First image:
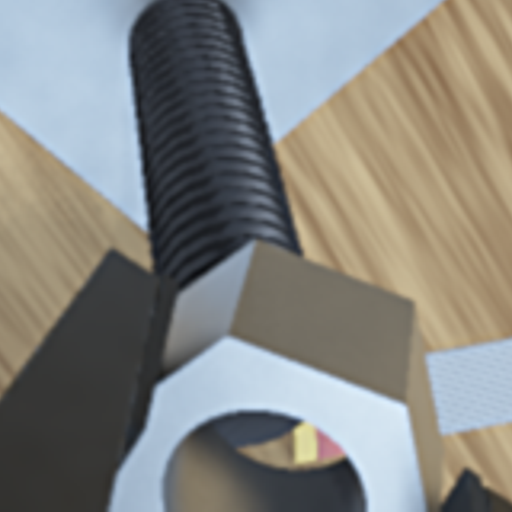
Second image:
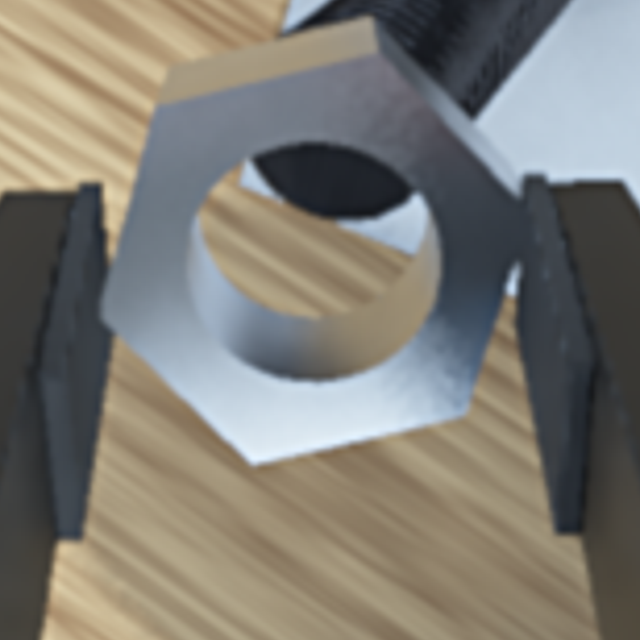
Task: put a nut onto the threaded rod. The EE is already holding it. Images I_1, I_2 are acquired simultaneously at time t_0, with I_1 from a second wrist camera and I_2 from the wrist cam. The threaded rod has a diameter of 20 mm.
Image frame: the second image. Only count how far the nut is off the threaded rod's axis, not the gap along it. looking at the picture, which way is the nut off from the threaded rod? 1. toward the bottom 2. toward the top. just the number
1

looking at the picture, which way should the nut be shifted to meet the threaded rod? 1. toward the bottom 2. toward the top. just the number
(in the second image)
2

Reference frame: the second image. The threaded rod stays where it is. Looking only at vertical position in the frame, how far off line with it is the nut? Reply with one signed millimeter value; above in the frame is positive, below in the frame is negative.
-5.9 mm

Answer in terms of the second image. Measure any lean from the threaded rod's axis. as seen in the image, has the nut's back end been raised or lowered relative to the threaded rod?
it's been raised.

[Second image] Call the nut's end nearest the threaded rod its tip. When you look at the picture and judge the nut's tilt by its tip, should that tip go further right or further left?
The tip should go further right.

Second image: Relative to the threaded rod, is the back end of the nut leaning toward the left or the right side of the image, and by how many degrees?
Toward the right side, 19 degrees

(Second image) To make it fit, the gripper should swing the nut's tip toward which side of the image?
Right
